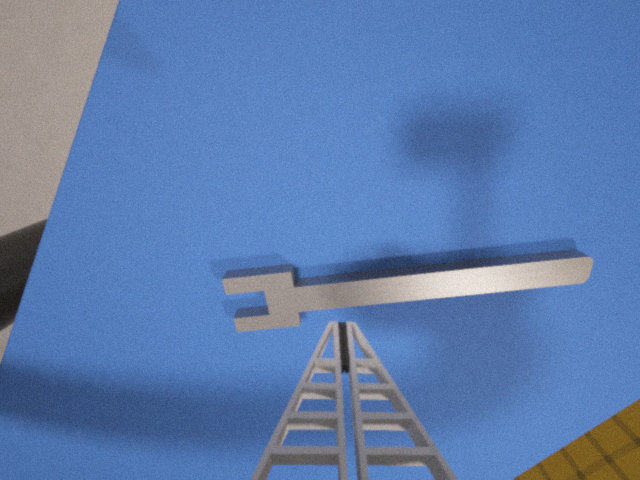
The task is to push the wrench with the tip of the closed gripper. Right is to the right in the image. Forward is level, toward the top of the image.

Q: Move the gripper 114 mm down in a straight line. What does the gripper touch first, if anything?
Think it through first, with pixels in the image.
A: Path of the gripper's tip: (341, 325) to (330, 222)
Height above the table: 109 mm to -5 mm
After 109 mm, a finger hits the table at (335, 228).
Answer: The table
